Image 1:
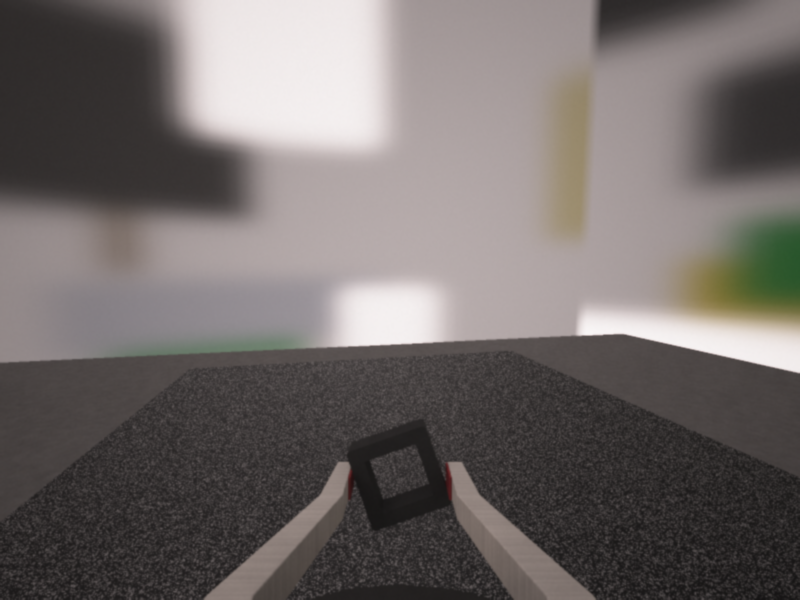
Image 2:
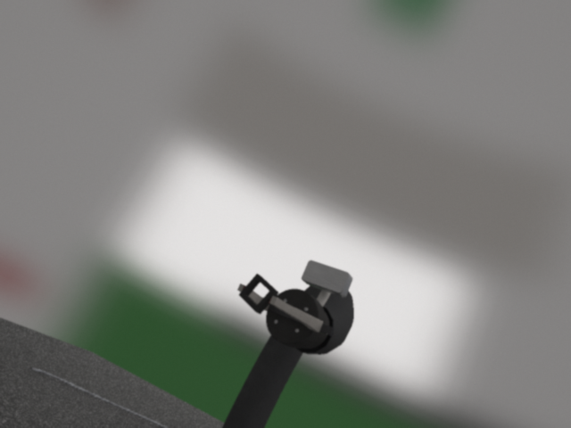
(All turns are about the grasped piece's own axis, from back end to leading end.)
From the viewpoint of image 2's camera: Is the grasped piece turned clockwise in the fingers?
Yes

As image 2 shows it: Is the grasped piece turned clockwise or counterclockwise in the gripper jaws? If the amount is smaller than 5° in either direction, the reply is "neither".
Clockwise

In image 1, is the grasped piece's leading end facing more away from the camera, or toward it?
Away

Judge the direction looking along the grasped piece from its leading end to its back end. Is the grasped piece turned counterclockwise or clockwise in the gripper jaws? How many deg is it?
Clockwise, 19°
